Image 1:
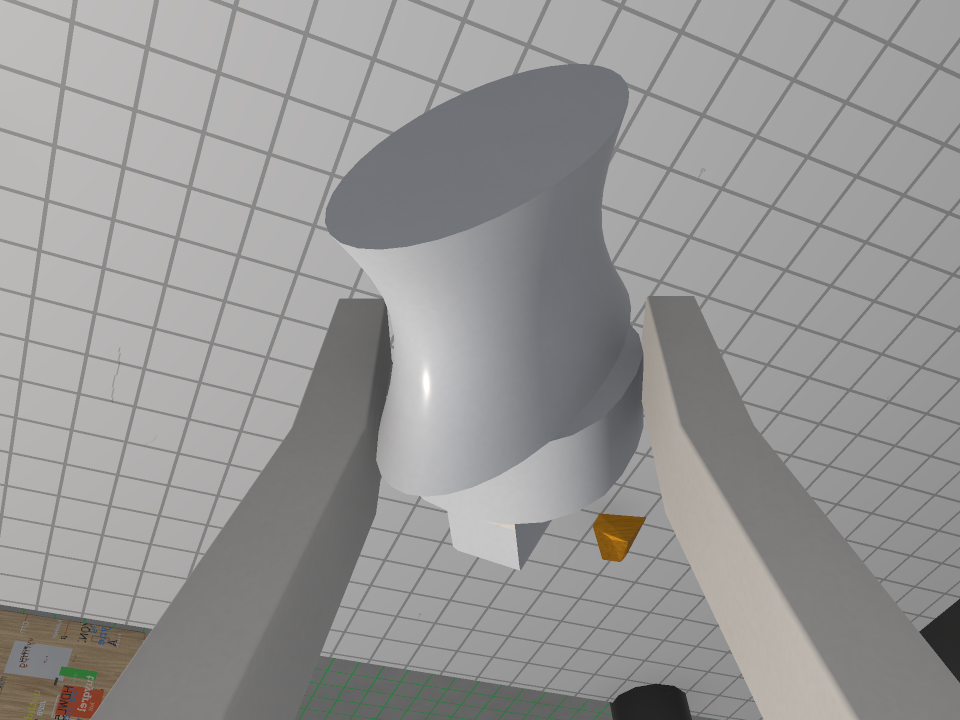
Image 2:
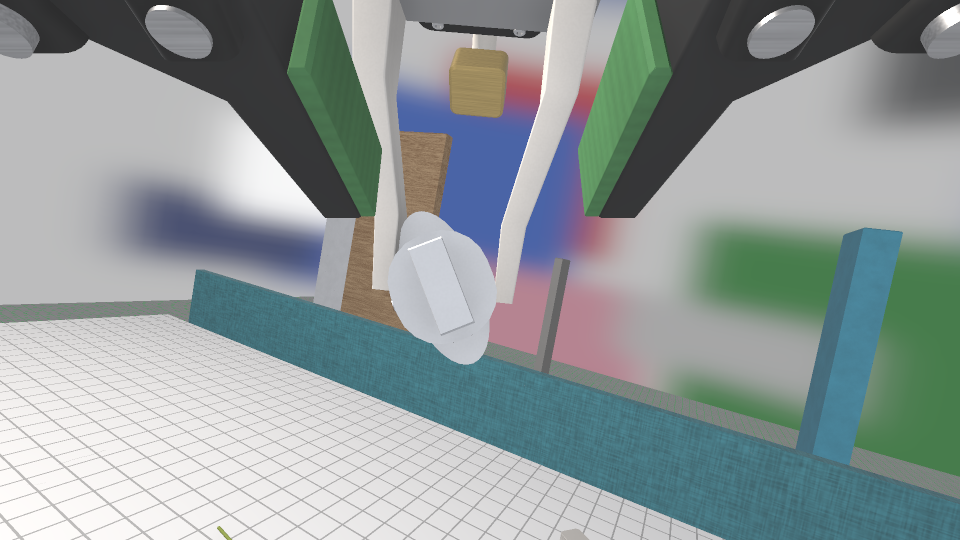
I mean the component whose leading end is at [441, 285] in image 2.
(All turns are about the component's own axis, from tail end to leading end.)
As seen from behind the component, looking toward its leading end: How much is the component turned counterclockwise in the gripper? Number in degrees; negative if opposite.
-27
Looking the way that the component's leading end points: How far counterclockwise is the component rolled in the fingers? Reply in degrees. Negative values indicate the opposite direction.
-27
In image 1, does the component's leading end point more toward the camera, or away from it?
Away
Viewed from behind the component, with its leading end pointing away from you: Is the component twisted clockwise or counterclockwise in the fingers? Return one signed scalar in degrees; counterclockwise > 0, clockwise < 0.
-27
